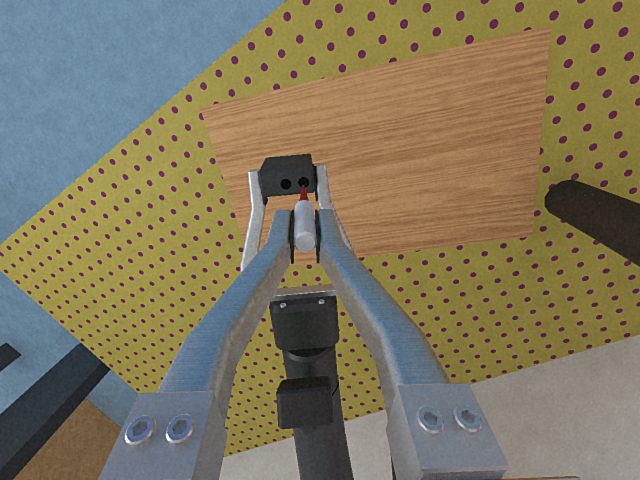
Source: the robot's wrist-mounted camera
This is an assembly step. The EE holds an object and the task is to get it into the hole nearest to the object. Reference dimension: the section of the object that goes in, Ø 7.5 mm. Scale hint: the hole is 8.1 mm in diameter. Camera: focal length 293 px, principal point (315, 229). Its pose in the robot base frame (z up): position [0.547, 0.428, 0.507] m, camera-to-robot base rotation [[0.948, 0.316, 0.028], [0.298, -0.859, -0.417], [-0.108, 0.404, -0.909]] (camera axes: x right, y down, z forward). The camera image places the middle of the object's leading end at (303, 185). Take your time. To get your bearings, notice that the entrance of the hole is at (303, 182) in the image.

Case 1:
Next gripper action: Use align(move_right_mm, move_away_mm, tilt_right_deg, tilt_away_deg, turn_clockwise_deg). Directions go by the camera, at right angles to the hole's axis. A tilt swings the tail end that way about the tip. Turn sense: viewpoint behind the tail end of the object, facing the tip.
align(0.2, 0.1, 0, 0, 0)
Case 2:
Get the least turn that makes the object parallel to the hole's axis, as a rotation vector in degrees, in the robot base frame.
[0, 0, 0]
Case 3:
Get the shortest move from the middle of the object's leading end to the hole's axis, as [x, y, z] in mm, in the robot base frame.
[0.2, -0.1, 0.0]
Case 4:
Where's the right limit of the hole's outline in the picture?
(309, 182)
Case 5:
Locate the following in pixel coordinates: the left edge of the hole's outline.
(298, 182)
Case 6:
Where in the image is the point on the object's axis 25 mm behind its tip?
(303, 198)
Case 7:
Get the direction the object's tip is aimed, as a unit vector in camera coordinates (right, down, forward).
[-0.05, -0.45, 0.89]
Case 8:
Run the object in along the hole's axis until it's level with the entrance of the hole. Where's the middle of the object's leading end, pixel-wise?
(303, 182)
